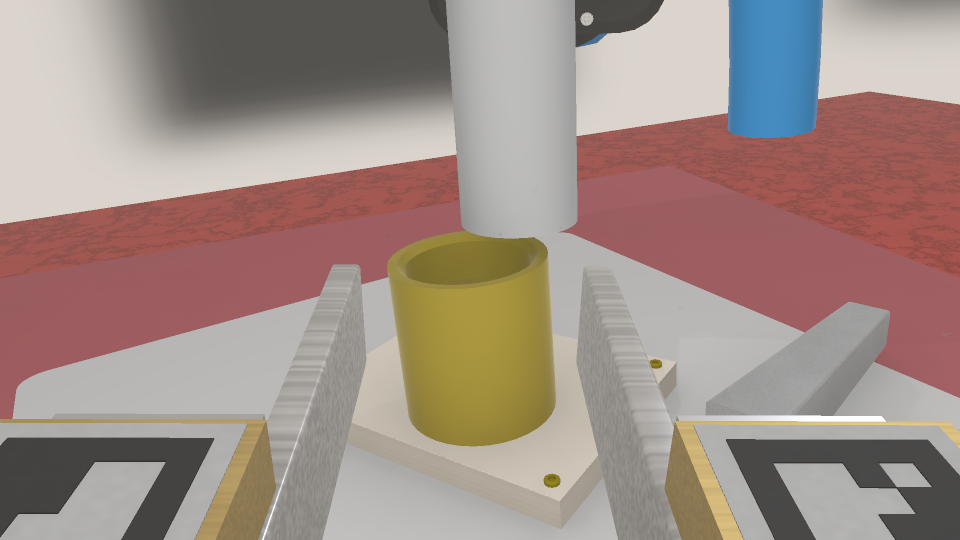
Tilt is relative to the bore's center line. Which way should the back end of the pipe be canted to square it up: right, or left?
It should be canted left.
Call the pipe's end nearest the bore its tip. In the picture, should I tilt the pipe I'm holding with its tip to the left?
No
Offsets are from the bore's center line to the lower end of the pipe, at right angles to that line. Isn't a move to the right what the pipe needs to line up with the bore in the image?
No
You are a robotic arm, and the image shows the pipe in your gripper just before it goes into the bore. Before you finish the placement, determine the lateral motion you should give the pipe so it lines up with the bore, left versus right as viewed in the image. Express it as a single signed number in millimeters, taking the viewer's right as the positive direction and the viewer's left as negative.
-16.9 mm
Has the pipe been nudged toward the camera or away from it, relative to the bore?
Away from it
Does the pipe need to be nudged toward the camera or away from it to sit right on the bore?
Toward it
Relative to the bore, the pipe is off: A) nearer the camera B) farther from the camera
B
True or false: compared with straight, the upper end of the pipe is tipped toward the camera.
False
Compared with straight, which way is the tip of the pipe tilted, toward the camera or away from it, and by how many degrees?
Toward the camera, 2°
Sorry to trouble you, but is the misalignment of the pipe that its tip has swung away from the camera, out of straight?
No
